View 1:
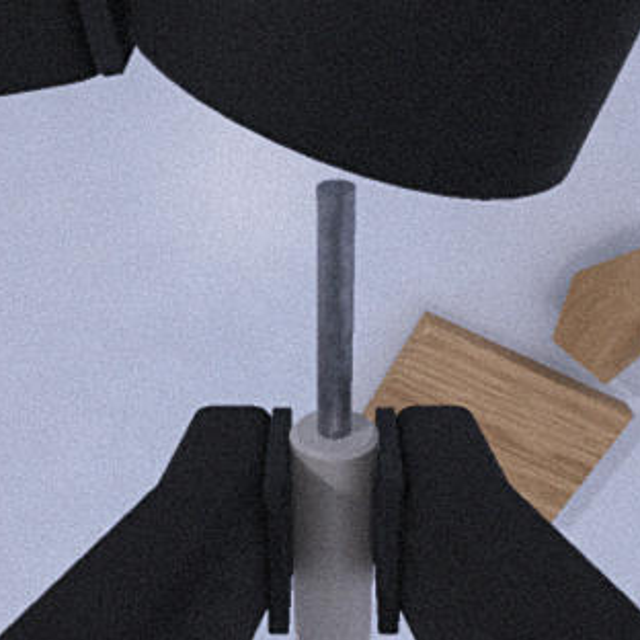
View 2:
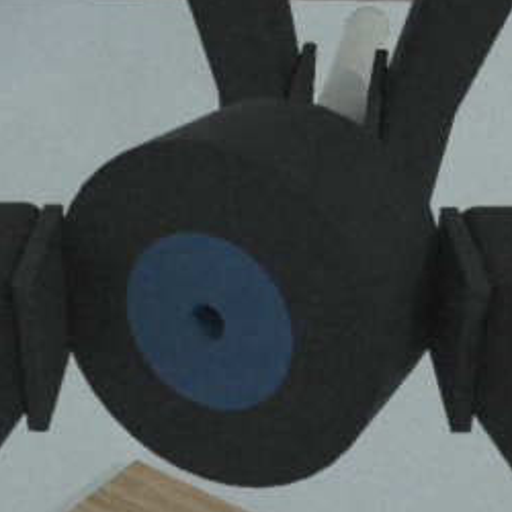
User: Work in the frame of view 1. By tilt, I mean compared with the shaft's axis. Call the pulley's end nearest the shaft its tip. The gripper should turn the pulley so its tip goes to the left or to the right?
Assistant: So the tip goes to the right.
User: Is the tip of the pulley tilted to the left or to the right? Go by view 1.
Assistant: The tip is tilted to the left.
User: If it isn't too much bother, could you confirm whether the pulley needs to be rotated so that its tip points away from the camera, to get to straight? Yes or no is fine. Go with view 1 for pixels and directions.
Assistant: No
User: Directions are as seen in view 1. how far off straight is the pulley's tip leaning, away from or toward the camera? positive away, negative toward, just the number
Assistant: +2°
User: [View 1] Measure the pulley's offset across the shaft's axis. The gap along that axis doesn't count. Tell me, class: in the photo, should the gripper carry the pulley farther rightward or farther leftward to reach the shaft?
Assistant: It should carry it farther leftward.
